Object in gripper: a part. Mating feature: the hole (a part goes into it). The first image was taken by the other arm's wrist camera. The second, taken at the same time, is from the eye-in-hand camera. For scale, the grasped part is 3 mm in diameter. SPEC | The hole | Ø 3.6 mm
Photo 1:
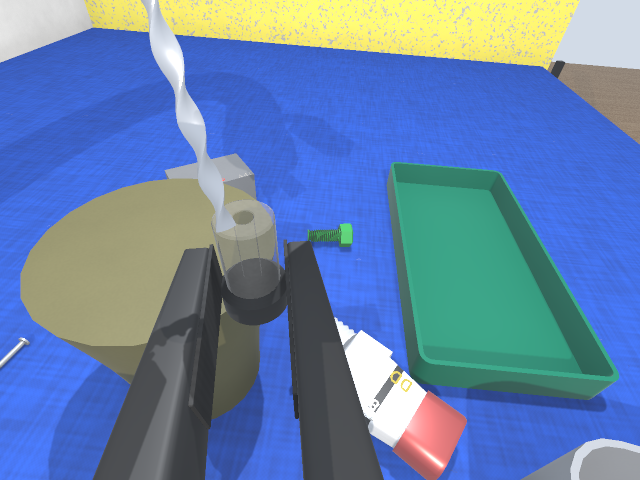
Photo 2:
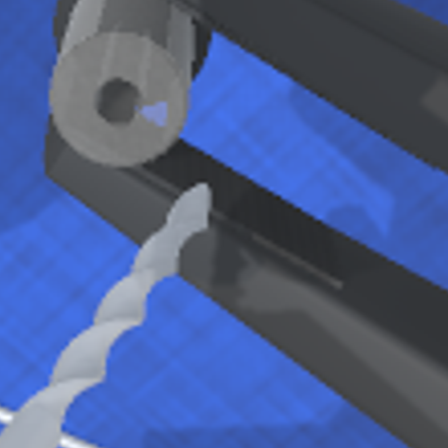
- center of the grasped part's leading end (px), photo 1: (226, 228)
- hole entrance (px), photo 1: (243, 217)
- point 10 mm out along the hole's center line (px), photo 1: (234, 165)
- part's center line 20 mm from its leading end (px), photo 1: (174, 73)
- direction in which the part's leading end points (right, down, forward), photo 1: [0.15, 0.85, 0.51]
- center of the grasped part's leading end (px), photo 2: (201, 201)
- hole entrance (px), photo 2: (118, 103)
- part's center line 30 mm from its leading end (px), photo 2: (55, 404)
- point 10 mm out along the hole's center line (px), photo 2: (109, 154)
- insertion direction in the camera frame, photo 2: [0.04, -0.56, 0.82]
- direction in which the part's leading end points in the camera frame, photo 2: [0.31, -0.54, 0.79]
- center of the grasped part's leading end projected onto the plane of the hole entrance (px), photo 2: (203, 174)
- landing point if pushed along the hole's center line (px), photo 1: (231, 253)
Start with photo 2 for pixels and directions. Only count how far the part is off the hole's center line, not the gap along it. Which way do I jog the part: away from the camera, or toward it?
toward
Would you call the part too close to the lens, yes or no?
No
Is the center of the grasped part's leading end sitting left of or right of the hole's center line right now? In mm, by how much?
right, 7.1 mm
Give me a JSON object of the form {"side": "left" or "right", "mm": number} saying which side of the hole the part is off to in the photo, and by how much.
{"side": "right", "mm": 7.1}
